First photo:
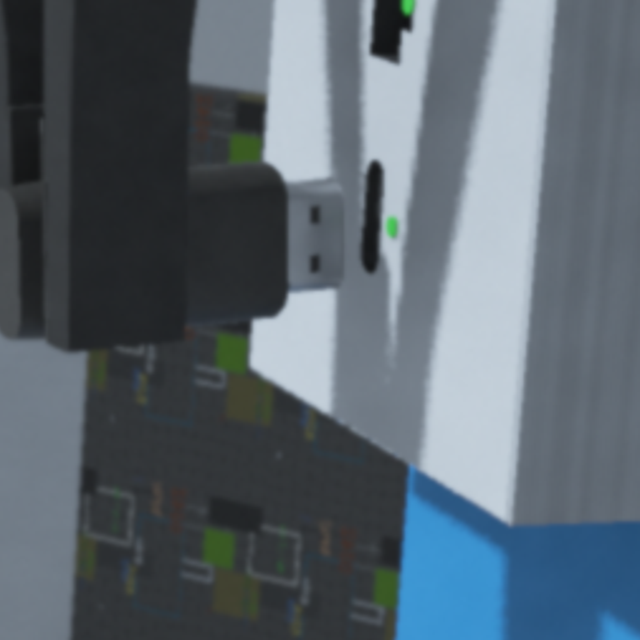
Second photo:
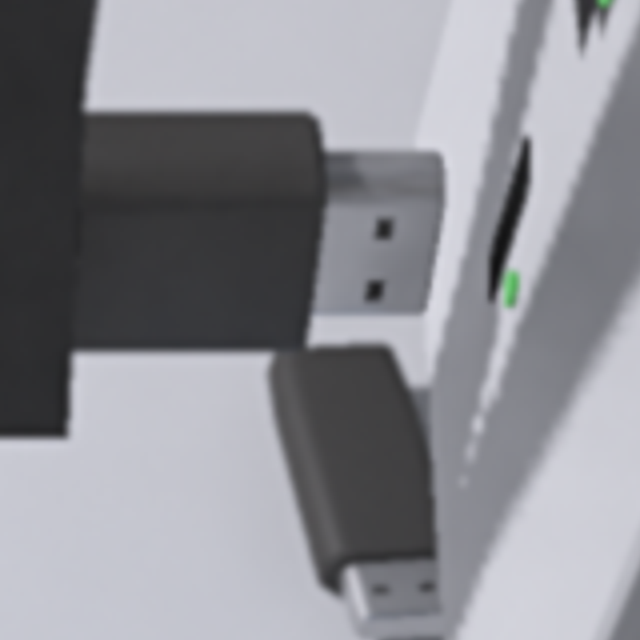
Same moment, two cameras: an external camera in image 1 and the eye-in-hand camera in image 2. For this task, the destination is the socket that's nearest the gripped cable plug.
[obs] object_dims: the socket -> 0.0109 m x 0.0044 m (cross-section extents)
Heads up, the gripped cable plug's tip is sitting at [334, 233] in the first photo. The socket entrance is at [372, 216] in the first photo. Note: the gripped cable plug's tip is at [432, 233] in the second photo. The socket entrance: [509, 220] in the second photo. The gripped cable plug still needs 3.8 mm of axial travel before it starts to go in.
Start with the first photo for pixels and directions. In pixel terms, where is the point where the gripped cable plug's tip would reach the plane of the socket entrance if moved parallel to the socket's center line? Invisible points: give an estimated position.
[371, 232]
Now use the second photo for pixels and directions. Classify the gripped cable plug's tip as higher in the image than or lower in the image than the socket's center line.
lower
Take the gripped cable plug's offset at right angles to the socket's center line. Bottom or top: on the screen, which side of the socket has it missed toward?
bottom
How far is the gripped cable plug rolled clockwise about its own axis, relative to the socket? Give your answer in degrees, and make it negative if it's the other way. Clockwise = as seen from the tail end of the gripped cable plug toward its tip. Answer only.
-1.9
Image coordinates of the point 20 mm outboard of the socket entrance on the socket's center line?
[136, 183]
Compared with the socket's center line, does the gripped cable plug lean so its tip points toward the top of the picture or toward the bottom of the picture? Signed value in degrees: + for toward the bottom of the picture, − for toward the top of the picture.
-5.8
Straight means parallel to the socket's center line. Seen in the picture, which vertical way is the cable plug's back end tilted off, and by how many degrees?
Down, 5.8°
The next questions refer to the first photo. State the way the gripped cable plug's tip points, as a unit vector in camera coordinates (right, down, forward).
[0.91, -0.09, 0.40]
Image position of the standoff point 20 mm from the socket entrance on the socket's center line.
[174, 217]
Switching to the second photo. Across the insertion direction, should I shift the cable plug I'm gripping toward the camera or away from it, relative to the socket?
I should shift it toward the camera.
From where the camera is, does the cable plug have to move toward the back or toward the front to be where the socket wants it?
front
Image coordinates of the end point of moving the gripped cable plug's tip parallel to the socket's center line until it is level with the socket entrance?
[503, 240]
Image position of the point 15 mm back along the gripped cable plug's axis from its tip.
[153, 234]
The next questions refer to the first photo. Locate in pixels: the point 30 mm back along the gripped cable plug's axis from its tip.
[40, 261]
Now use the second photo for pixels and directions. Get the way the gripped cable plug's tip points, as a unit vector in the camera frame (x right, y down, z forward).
[1.00, 0.00, 0.00]
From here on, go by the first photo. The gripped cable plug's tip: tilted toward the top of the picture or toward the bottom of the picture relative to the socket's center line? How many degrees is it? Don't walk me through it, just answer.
up, 4.5 degrees
